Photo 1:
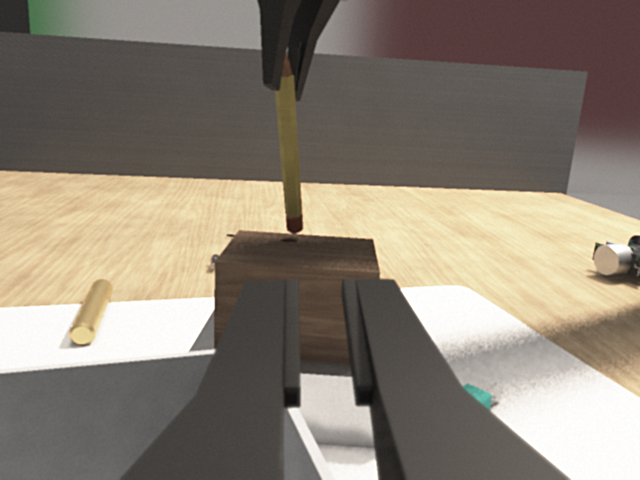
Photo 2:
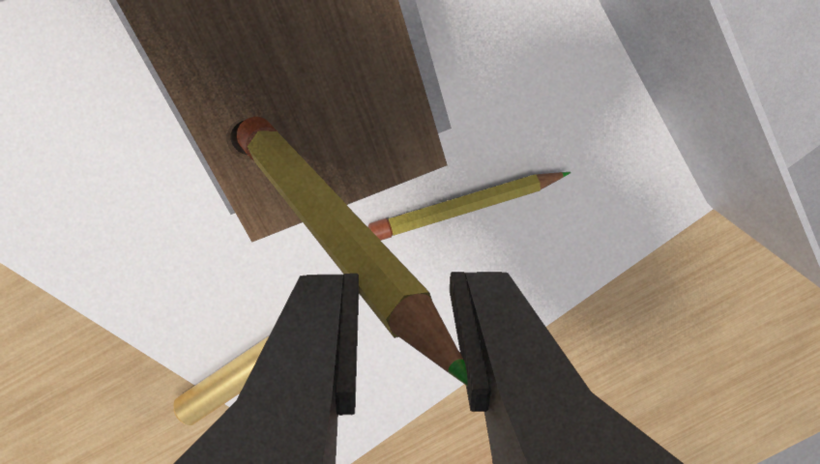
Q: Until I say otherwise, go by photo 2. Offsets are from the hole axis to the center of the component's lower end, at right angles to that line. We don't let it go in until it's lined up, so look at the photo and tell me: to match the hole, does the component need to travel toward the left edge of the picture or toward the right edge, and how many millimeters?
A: Toward the left edge, 0.9 mm
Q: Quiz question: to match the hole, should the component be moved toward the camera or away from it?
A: Away from it
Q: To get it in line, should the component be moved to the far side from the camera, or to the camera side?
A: To the far side from the camera, 4.0 mm.
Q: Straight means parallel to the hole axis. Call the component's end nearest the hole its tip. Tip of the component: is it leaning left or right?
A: Left.
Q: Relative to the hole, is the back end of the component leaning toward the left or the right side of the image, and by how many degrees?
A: Toward the right side, 15 degrees
